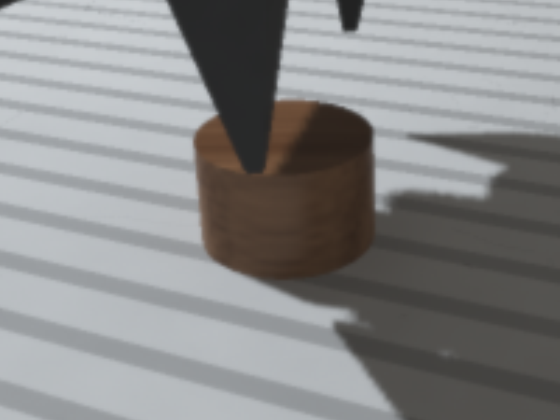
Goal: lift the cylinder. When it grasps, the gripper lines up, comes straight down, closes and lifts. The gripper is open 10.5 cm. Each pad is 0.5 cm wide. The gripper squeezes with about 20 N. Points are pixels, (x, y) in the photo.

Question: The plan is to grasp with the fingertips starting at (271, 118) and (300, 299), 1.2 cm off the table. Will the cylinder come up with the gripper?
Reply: Yes.
